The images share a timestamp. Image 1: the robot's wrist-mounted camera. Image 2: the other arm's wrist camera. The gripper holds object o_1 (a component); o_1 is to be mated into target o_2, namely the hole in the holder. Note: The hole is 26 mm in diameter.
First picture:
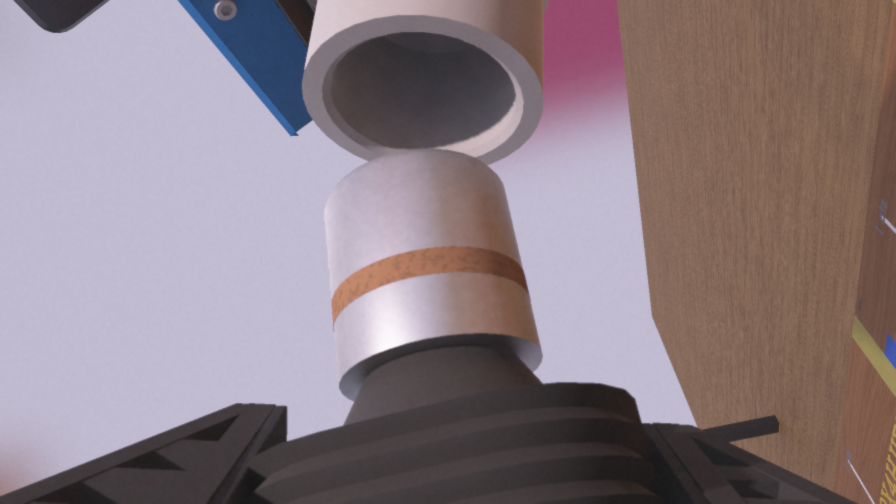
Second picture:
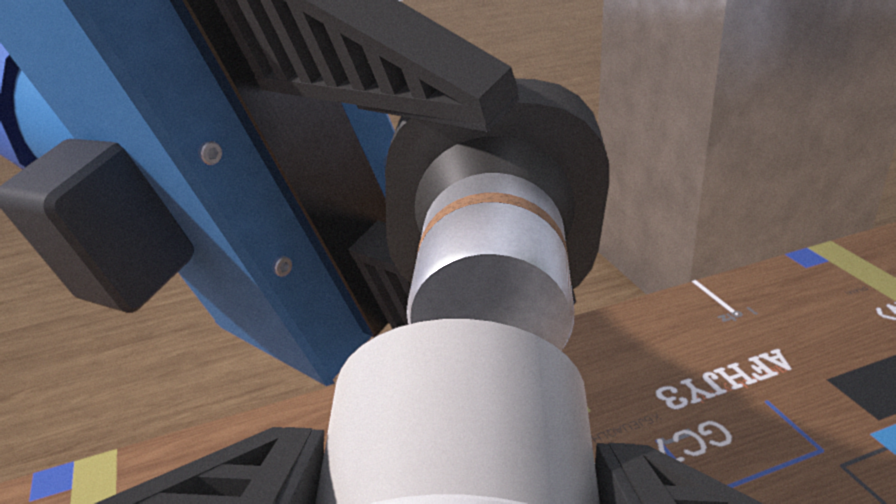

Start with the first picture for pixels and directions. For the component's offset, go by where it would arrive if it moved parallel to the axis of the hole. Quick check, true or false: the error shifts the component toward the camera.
False
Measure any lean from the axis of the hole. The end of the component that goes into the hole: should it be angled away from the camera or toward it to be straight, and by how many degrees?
Toward the camera, 2°
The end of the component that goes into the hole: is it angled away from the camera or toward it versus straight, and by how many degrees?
Away from the camera, 2°
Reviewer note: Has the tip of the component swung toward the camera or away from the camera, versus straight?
The tip has swung 2° away from the camera.
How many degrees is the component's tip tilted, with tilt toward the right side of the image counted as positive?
-12°
